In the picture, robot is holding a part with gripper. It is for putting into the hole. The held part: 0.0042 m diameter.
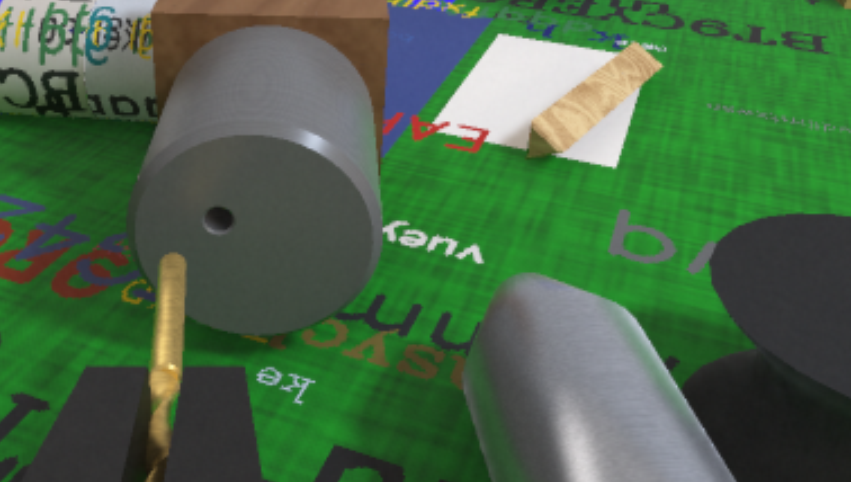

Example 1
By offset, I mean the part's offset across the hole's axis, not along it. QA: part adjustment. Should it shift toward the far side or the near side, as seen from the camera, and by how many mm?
Near side, 4.6 mm
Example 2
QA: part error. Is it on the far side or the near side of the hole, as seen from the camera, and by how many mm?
Far side, 4.6 mm
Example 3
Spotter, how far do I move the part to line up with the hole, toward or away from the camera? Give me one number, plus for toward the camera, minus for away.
+4.6 mm
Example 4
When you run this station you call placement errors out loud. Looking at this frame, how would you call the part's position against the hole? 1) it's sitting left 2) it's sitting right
1
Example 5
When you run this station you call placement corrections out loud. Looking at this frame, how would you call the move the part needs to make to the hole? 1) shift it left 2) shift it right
2
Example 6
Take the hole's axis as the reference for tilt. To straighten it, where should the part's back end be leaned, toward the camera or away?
It should be leaned away from the camera.
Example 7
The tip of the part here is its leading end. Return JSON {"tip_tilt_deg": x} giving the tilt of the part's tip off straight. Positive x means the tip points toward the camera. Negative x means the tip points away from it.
{"tip_tilt_deg": -6}
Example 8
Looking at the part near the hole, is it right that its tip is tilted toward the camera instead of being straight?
No
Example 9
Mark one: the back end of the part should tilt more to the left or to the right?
left
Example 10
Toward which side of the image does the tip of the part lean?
Left
